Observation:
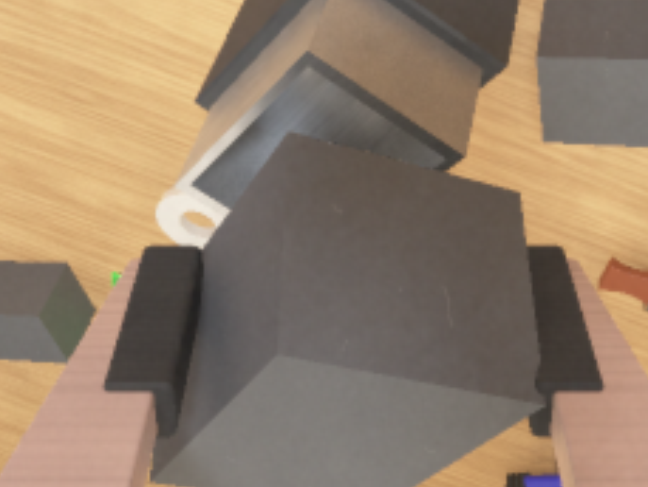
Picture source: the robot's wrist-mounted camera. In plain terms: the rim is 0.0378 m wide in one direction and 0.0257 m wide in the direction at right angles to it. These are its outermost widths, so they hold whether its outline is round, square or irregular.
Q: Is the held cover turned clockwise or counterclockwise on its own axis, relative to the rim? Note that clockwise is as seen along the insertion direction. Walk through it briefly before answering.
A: Across its leading end, its midline runs from (224, 216) to (437, 265)
Matched to the rim, that would run from (231, 208) to (428, 272)
So it's rolled about 8° counterclockwise
=> Counterclockwise

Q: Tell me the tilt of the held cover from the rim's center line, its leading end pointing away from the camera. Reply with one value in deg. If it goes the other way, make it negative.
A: -7

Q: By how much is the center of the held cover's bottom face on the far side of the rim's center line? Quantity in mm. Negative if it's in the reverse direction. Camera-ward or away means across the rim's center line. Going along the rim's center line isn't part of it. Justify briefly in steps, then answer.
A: Leading end at (334, 241), rim at (310, 172)
Gap along the axis ≈ 8.4 mm
Pushed straight on, it lands at (348, 195)
Its miss has a component of 9.6 px farther from the camera
Scale that way ≈ 4.61 px/mm
Offset = 9.6 / 4.61 = 2.1 mm
=> 2.1

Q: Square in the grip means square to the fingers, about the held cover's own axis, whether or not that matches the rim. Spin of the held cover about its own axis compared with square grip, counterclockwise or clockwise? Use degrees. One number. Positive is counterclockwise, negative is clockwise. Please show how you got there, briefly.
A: Across its leading end, its midline runs from (224, 216) to (437, 265)
Square in the fingers, that would run from (217, 241) to (451, 241)
So it's rolled about 25° clockwise
=> -25

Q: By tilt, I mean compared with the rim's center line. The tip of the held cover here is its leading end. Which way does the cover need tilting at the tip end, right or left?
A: Right

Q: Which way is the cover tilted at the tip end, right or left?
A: Left

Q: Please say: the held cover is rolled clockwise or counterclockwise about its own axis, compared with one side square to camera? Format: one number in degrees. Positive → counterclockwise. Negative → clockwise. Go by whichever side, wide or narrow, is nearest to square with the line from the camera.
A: -24

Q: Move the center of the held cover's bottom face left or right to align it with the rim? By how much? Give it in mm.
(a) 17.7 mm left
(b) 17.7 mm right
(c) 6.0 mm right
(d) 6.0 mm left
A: d

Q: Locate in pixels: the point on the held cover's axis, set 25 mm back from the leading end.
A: (332, 429)

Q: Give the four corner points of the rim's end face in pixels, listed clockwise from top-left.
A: (307, 50), (465, 157), (313, 273), (173, 186)

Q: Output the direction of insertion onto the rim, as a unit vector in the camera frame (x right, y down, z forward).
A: [0.22, -0.62, 0.76]

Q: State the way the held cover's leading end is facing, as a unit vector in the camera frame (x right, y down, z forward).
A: [0.00, -0.75, 0.66]

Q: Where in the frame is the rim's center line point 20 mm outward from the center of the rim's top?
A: (270, 288)

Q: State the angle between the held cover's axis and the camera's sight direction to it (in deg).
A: 61°

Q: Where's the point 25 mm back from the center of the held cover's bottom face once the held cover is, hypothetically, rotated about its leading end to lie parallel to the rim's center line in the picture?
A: (284, 408)
